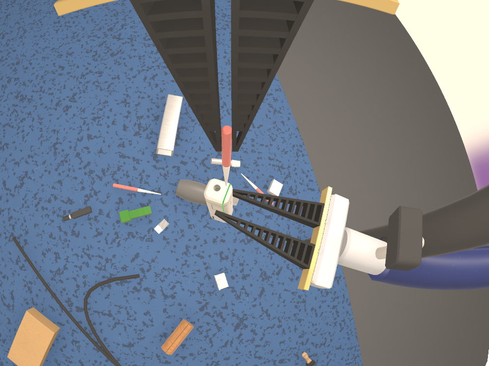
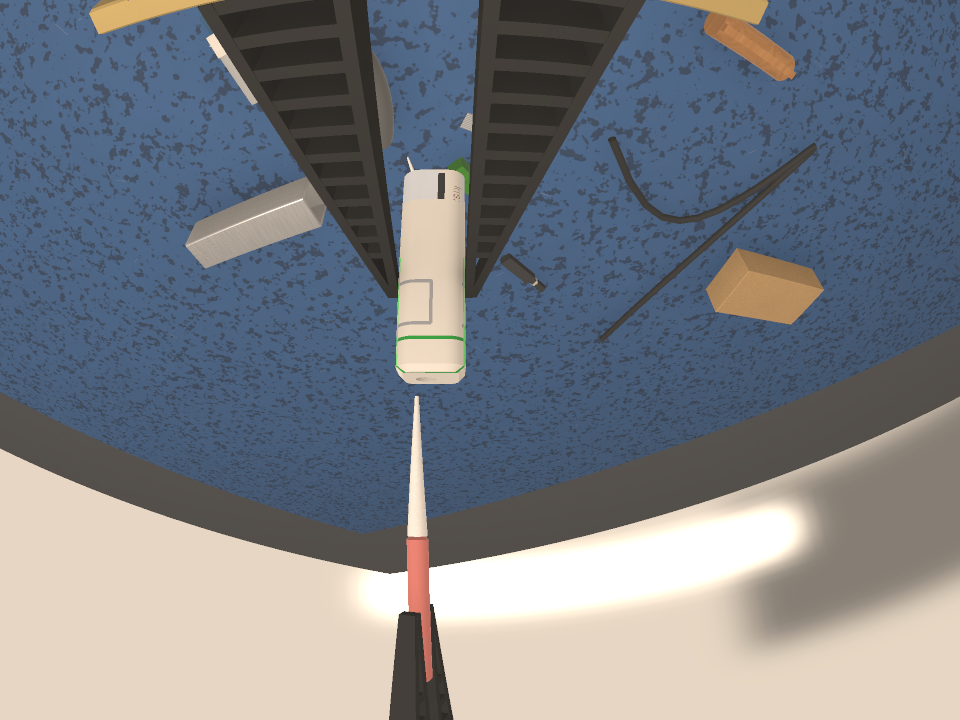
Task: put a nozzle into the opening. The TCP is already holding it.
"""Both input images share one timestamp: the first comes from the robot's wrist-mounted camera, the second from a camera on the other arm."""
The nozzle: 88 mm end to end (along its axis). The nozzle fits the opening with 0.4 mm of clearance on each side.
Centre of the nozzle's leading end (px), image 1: (226, 185)
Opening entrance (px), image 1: (216, 187)
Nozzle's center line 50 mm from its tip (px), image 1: (226, 159)
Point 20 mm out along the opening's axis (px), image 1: (215, 179)
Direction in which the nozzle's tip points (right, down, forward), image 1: [-0.07, 0.38, 0.92]
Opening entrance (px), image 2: (426, 379)
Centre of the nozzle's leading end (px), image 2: (416, 396)
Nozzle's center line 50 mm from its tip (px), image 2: (418, 561)
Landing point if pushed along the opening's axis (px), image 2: (417, 373)
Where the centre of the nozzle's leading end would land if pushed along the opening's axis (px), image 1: (226, 188)
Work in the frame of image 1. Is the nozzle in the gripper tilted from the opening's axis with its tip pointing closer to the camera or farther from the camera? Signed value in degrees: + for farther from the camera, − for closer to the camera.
1
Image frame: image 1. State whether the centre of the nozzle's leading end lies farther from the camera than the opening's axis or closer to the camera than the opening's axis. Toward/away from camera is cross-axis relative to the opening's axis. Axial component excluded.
Closer
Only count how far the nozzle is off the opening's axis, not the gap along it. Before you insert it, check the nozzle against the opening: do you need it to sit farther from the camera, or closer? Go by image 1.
Farther
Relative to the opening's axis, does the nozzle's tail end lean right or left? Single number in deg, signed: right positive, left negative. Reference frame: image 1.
2
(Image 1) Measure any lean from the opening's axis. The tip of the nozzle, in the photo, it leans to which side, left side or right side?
left
